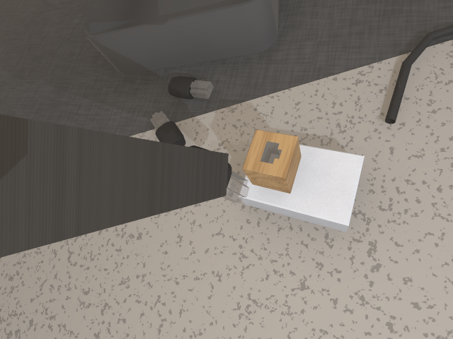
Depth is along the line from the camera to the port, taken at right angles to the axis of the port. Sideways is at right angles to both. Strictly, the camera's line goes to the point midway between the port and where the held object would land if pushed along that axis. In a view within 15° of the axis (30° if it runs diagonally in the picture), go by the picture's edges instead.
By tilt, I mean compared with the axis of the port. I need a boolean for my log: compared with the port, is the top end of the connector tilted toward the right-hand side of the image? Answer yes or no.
no
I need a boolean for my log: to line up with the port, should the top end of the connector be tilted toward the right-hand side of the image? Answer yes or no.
yes
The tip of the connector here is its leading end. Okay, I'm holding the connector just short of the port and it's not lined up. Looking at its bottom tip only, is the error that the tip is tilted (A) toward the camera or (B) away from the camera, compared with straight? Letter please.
A
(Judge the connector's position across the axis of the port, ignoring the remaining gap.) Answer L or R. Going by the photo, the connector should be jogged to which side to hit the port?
R
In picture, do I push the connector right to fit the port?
Yes
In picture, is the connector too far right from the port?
No
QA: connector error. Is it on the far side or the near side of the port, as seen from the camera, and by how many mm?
Near side, 12.9 mm
